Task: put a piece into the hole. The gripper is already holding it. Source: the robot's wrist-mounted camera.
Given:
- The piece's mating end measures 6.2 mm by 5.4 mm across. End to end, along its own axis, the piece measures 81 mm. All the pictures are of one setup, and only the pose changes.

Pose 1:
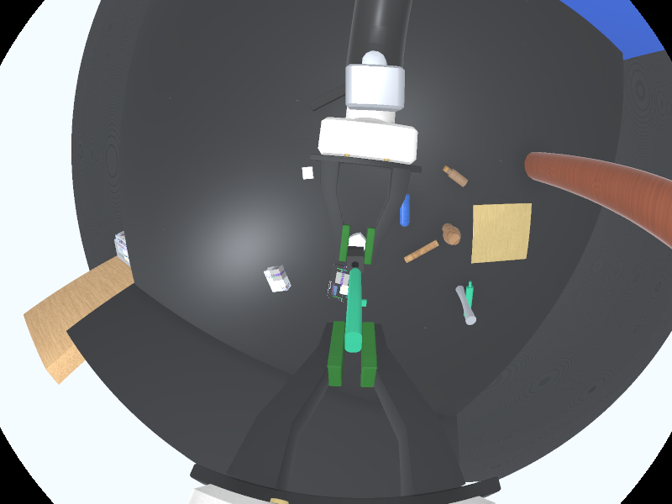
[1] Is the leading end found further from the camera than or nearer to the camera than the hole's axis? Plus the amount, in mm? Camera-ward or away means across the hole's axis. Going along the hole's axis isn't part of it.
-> 0 mm
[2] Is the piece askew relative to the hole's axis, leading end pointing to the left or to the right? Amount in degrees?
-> 0.0 degrees

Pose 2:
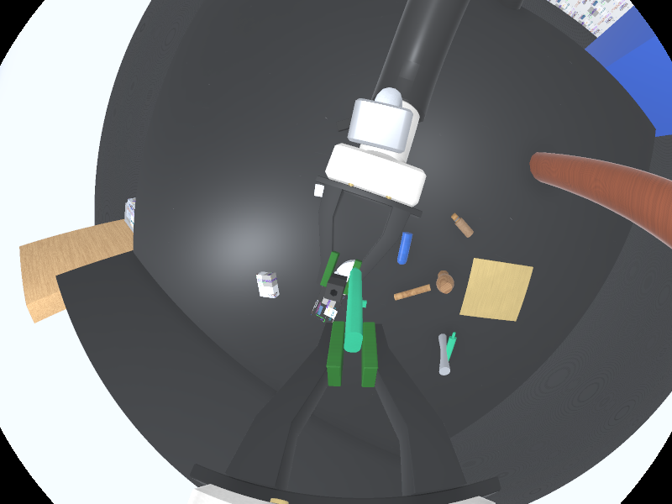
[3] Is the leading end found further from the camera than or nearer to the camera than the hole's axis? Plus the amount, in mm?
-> nearer, 26 mm
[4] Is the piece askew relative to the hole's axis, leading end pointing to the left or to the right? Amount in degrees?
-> left, 7.1 degrees

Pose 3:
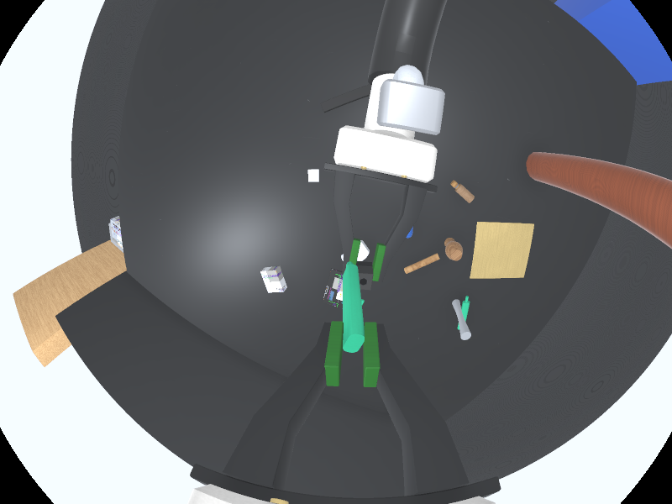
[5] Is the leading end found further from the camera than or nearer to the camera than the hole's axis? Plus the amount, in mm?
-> nearer, 17 mm
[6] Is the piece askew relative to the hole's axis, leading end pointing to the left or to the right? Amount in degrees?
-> left, 3.3 degrees

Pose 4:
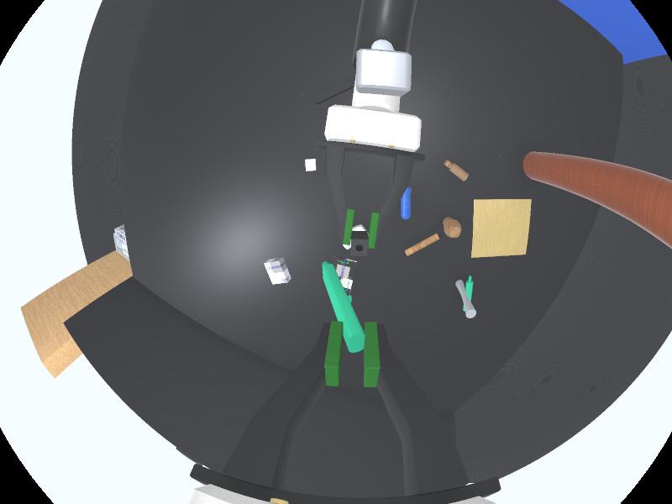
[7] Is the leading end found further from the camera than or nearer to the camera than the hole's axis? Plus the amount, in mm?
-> further, 9 mm
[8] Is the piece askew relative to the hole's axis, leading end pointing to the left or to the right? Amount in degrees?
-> left, 18.8 degrees

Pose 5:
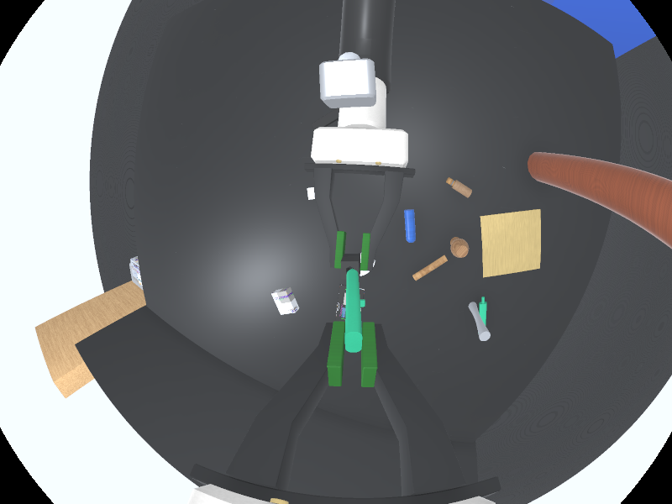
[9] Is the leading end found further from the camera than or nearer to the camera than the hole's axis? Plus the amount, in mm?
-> 0 mm
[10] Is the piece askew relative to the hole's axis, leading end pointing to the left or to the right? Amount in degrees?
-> left, 6.4 degrees

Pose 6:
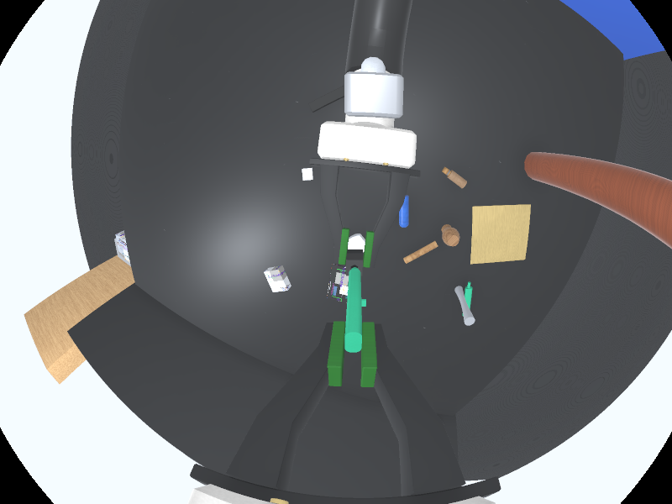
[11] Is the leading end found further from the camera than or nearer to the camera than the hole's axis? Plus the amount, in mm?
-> nearer, 4 mm
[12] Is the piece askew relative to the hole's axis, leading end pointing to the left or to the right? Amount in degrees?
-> left, 0.3 degrees

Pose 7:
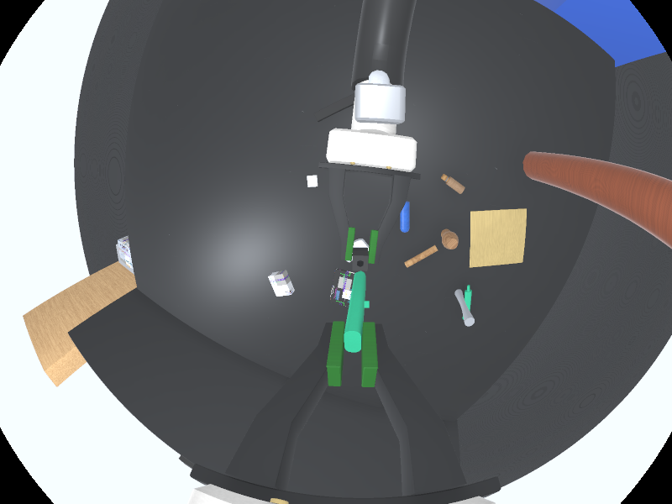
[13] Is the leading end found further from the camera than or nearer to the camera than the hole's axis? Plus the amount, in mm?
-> nearer, 2 mm
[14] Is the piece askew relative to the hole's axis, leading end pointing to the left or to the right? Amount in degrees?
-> right, 3.4 degrees
